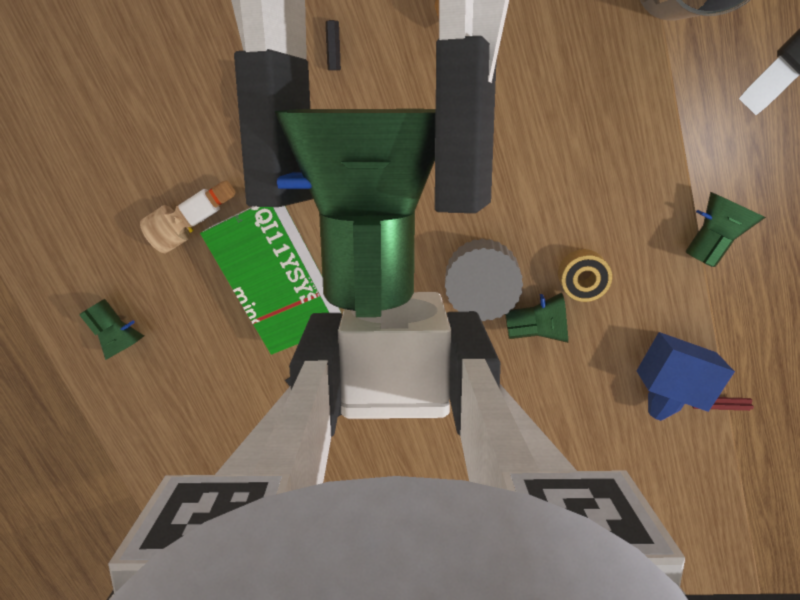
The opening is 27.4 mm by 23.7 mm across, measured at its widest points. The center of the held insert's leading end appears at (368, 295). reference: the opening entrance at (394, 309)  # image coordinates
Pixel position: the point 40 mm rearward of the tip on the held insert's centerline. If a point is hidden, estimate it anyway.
(365, 128)
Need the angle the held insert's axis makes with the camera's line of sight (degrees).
69°
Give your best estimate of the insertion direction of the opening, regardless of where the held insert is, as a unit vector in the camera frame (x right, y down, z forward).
[0.01, 0.96, 0.28]
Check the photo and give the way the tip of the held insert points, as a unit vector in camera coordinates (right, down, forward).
[0.00, 0.93, 0.36]
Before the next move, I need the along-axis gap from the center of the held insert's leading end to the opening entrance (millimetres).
7.7 mm
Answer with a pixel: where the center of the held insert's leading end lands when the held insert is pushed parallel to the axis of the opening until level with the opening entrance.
(369, 324)
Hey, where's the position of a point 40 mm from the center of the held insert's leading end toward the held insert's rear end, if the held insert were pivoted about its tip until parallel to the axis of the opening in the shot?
(364, 127)
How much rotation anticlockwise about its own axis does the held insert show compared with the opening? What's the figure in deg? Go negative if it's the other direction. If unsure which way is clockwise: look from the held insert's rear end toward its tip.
2
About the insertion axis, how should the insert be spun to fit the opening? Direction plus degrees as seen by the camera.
CW 2°
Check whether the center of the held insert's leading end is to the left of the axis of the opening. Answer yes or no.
Yes
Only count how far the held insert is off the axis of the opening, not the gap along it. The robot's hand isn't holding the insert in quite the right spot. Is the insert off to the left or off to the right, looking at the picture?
It's off to the left.
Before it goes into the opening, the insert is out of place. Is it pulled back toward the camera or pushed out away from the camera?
Pulled back
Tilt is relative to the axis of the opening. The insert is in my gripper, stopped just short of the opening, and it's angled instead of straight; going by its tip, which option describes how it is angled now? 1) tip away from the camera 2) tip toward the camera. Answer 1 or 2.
1
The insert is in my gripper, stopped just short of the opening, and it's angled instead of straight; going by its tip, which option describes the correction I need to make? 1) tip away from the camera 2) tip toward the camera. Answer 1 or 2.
2
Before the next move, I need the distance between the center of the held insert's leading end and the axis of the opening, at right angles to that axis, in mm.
13.5 mm
